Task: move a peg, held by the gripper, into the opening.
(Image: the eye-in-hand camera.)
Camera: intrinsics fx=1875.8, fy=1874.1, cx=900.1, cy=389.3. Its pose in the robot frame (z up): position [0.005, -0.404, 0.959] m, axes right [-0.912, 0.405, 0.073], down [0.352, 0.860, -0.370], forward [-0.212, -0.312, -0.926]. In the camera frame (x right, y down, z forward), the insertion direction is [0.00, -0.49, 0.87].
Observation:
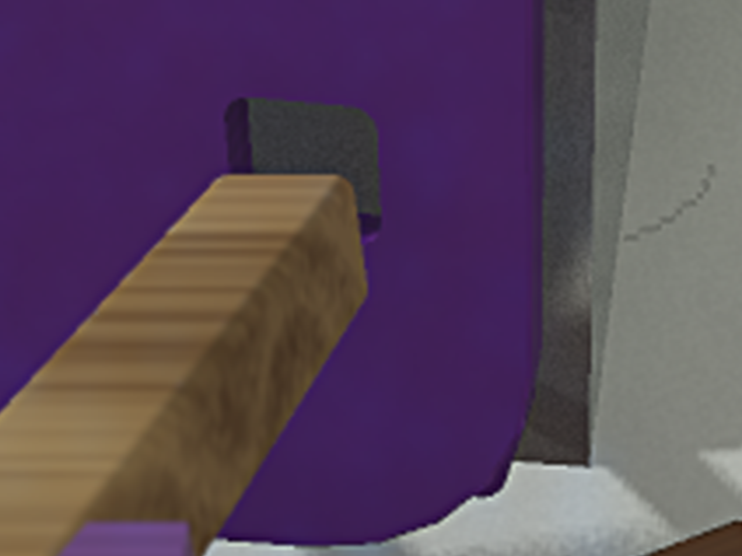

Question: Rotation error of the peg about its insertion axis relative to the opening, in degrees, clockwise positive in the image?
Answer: -5
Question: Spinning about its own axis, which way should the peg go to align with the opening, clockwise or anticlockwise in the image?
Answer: It should go clockwise.
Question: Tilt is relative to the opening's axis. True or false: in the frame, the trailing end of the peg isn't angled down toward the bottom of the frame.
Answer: True
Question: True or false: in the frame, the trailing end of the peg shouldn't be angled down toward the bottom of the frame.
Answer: False
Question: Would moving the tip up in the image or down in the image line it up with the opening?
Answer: Up
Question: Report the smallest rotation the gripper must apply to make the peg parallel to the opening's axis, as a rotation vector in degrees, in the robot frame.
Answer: [-3, 1, 0]
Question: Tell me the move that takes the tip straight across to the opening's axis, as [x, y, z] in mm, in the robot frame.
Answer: [1.3, -1.3, 0.7]
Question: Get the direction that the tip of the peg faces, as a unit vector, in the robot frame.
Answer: [-0.35, -0.67, -0.66]
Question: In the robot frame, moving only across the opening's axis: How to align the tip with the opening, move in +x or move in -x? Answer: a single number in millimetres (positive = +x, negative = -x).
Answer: 1.3
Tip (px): (292, 239)
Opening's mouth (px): (304, 171)
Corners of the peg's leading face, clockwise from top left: (211, 173), (352, 173), (370, 302), (234, 302)
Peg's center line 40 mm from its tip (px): (65, 536)
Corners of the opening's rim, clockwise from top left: (222, 94), (376, 108), (382, 245), (234, 233)
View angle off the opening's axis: 29°
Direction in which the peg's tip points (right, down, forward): [0.00, -0.45, 0.89]
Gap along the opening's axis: 9.6 mm
